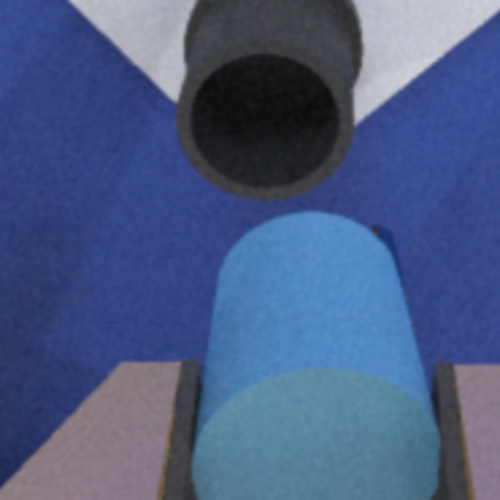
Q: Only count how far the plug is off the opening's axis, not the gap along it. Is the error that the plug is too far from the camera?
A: No
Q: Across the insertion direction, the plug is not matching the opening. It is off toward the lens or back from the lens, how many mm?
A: Toward the lens, 1 mm.
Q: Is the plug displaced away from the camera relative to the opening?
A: No
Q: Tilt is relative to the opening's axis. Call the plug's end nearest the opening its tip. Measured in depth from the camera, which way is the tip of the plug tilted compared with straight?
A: Toward the camera
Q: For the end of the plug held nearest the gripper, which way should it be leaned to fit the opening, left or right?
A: left
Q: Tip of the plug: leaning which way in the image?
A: Left
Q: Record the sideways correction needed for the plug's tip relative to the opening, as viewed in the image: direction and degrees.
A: Right, 3.3°
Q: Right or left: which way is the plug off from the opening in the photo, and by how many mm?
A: Right, 7 mm
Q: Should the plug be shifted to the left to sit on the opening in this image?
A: Yes
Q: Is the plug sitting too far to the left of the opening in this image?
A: No
